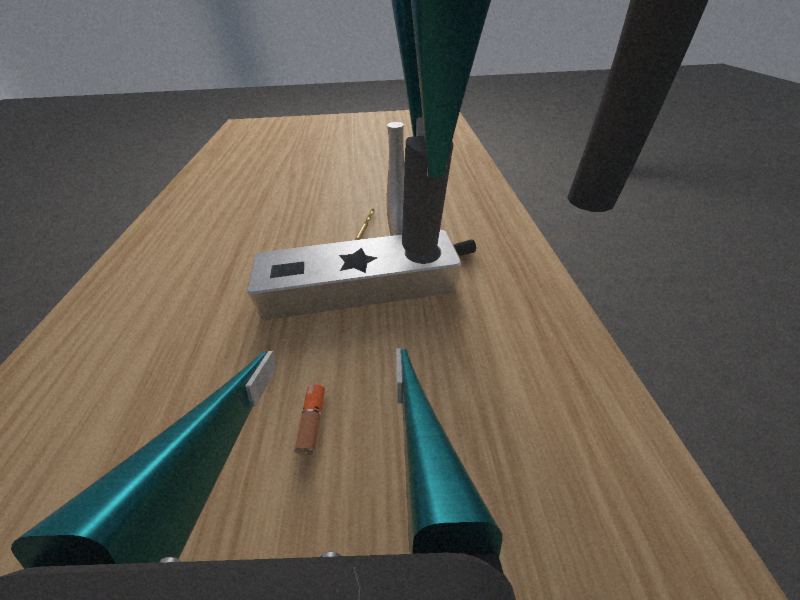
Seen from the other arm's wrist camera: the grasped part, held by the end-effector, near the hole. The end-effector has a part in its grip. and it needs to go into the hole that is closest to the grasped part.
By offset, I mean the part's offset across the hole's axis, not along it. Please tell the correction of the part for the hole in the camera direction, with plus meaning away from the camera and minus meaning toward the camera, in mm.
+3.2 mm

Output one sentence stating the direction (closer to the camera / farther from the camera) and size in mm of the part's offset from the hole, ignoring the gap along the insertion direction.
The part is 3.2 mm closer to the camera.

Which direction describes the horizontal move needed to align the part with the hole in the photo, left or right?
Right

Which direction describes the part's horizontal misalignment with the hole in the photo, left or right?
Left

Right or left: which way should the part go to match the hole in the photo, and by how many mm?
Right, 3.6 mm

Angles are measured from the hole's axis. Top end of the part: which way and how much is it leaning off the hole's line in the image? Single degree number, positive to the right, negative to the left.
3°

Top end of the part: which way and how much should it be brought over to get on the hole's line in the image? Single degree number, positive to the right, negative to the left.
-3°

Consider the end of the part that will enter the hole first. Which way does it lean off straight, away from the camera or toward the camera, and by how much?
Away from the camera, 7°
